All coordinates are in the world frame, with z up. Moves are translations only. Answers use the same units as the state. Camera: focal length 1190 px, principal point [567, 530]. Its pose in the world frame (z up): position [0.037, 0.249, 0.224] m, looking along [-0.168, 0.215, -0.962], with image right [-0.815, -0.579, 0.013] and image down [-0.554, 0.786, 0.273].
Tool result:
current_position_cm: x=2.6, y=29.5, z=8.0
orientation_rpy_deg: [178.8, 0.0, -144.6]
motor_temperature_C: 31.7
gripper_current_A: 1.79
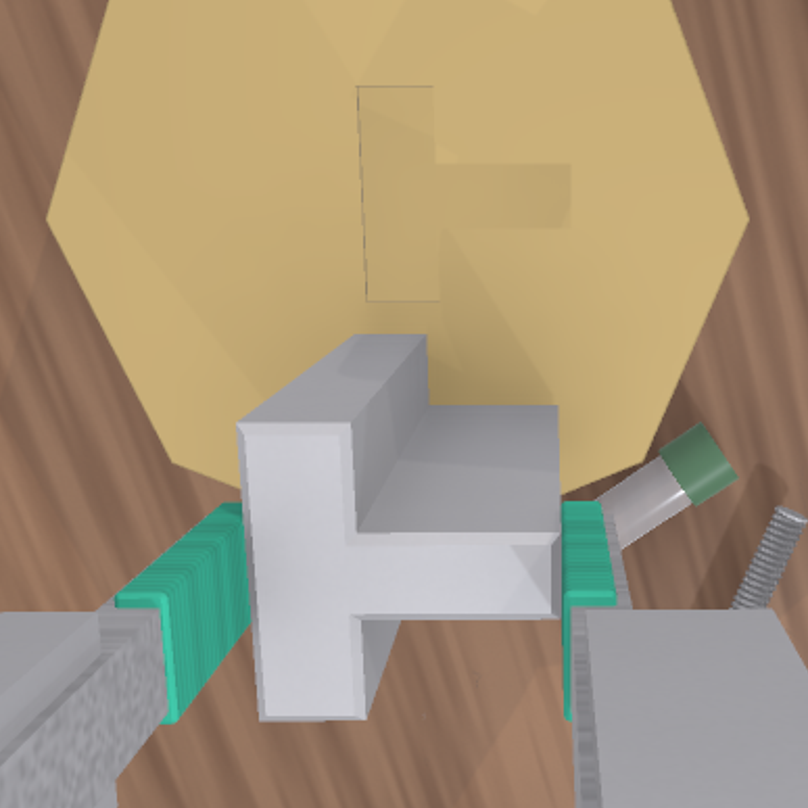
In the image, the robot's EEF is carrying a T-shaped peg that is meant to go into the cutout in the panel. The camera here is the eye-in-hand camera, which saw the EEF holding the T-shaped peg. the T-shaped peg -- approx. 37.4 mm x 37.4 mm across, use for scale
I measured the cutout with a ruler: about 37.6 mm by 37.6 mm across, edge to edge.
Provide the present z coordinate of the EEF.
8.0

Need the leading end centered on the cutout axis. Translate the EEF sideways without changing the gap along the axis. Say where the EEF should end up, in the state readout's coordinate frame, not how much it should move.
x=4.9, y=25.9, z=8.0

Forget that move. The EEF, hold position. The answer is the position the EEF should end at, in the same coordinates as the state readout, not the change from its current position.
x=2.6, y=29.5, z=8.0
